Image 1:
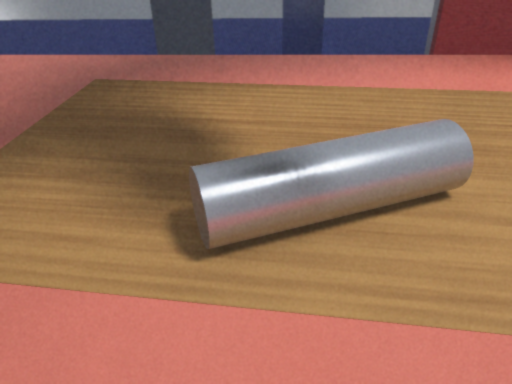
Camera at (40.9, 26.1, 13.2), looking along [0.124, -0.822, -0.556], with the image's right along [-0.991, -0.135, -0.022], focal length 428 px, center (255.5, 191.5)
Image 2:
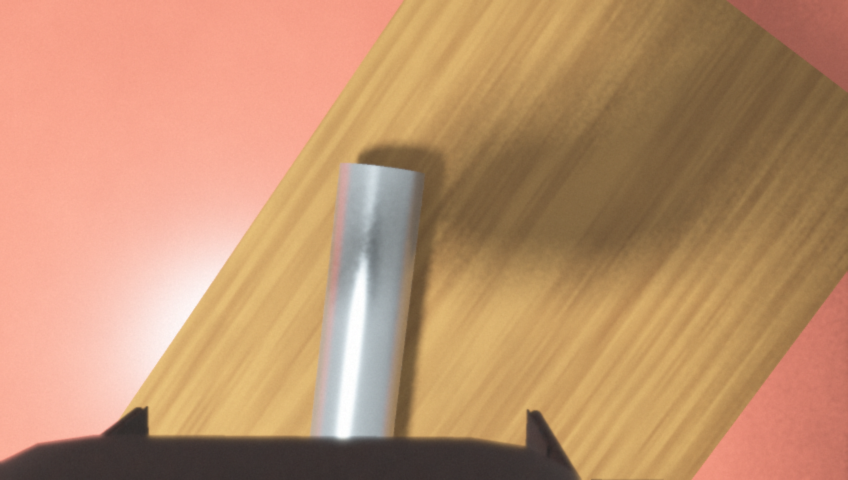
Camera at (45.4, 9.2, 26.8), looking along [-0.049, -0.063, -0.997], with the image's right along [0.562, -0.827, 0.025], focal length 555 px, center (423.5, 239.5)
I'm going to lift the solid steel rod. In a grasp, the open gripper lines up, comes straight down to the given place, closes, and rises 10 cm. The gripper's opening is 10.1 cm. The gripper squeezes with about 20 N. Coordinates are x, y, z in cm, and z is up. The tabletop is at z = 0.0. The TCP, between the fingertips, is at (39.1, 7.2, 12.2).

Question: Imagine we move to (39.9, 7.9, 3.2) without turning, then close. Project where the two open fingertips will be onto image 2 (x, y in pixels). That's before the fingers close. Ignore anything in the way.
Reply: (244, 320) and (479, 323)

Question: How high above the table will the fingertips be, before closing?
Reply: 3.2 cm

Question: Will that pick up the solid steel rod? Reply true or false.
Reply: false
